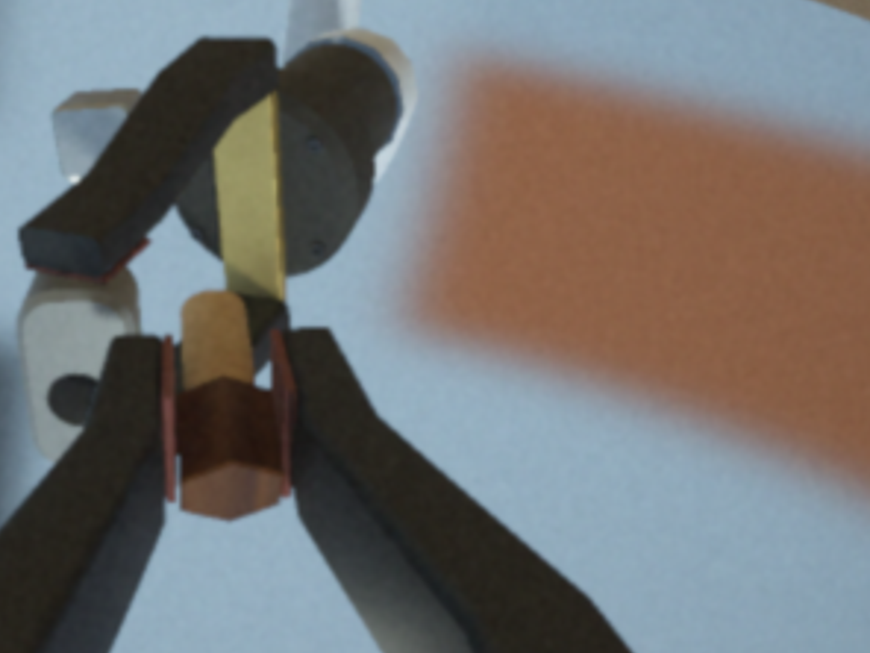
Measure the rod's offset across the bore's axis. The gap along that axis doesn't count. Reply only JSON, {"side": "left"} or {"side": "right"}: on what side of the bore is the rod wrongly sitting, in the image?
{"side": "right"}
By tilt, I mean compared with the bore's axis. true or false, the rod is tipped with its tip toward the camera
true
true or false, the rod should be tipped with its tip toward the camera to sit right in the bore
false
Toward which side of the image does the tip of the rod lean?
Left
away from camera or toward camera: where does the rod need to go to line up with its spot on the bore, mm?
away from camera, 24.9 mm
